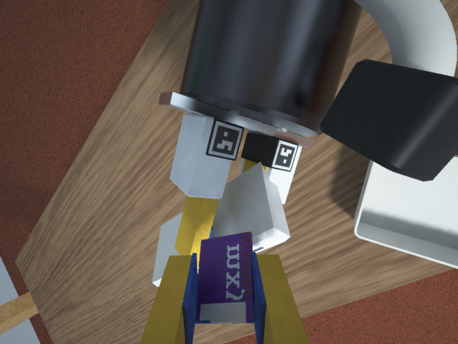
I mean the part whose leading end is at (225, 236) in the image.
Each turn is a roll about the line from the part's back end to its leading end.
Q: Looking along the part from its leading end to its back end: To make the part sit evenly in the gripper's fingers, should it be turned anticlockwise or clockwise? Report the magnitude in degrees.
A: anticlockwise, 26.8 degrees
